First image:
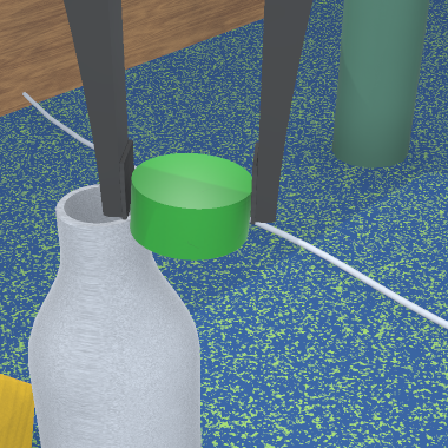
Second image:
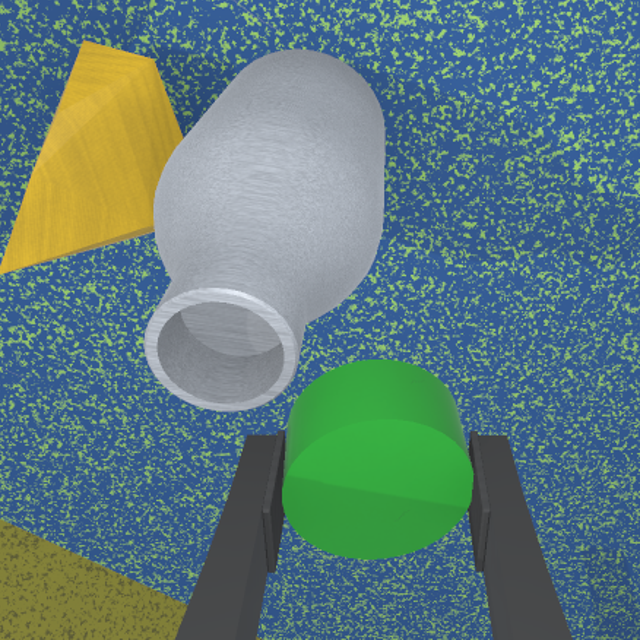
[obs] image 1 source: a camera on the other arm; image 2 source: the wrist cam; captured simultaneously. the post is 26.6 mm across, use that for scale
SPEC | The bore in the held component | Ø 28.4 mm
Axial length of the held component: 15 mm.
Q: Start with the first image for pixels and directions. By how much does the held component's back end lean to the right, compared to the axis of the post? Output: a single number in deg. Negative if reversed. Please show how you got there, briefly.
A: Leading end at (188, 229)
10 mm back along its center line: (191, 195)
If it were straight, that would be at (188, 195)
The difference has a component of 3.2 px to the right
At about 3.9 px/mm, that's 3.2 / 3.9 = 0.8 mm
Its back end leans asin(0.8 / 10) = 5° that way, so its leading end points to the left
So: 5

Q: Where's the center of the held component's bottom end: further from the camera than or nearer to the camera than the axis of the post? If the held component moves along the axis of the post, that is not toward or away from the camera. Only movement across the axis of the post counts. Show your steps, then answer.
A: The first image: leading end at (188, 229), post at (101, 204)
The second image: leading end at (374, 427), post at (221, 354)
Let g be the gap along the axis, d the offset away from the first image's camera, and s the offset to the right in the first image
s ≈ 23.4 mm
In the first image it looks -8.5 mm out along the axis: 0.88 g + 0.47 d - 0.03 s = -8.5
In the second image it looks 4.3 mm out along the axis: 0.65 g - 0.65 d - 0.39 s = 4.3
Solving: g = 1.4 mm, d = -19.2 mm
So: Nearer

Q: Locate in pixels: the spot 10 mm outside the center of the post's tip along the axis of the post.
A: (99, 172)

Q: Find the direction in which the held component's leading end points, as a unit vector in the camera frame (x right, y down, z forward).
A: [-0.01, 0.82, 0.58]

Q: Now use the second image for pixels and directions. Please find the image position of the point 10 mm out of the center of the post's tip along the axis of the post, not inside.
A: (206, 394)

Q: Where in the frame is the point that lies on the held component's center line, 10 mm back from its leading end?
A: (377, 470)

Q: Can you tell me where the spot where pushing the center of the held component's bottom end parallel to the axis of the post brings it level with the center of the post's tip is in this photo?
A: (374, 421)

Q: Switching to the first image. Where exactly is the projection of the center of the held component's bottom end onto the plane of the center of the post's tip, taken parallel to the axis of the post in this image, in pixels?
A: (188, 234)

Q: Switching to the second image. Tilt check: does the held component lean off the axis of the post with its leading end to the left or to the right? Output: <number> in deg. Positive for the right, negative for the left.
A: -4

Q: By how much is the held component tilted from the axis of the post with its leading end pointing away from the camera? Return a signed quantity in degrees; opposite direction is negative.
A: 1
